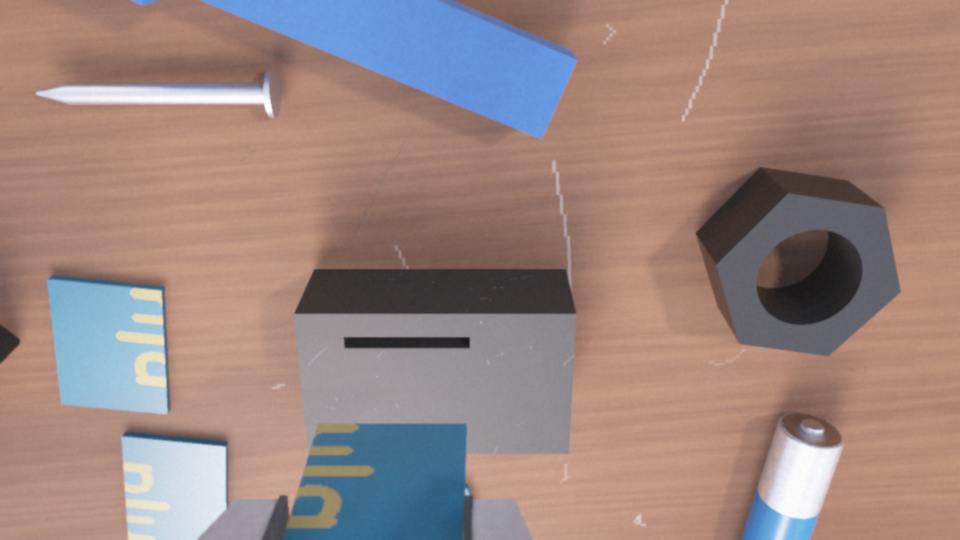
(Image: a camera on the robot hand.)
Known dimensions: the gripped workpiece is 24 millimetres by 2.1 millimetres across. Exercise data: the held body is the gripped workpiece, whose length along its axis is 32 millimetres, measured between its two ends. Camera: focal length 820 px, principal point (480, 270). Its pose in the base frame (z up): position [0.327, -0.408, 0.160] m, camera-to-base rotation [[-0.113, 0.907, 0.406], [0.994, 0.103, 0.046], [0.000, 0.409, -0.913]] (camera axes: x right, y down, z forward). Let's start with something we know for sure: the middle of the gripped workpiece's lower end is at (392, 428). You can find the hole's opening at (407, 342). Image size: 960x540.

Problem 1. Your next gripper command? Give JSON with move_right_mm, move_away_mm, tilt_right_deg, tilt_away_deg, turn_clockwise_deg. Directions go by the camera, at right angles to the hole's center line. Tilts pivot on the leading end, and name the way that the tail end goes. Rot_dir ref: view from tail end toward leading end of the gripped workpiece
{"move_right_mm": 0.0, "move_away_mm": 0.0, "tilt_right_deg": 0, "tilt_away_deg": 0, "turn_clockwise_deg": 0}
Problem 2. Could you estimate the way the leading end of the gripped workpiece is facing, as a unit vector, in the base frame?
[0.00, 0.00, -1.00]
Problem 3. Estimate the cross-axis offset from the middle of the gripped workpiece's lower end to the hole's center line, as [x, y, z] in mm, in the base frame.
[0.0, 0.0, 0.0]
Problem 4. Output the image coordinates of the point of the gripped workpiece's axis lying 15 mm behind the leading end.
(382, 488)
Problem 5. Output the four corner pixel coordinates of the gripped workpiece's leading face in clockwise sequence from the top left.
(318, 422), (466, 422), (466, 433), (319, 433)
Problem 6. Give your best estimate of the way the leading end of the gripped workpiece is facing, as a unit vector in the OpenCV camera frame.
[0.00, -0.41, 0.91]
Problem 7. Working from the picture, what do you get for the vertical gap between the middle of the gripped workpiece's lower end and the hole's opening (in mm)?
28.3
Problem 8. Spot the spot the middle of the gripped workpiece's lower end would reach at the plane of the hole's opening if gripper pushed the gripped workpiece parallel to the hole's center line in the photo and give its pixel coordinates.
(407, 342)
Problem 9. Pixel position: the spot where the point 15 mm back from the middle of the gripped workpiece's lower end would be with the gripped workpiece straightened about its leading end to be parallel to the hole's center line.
(382, 488)
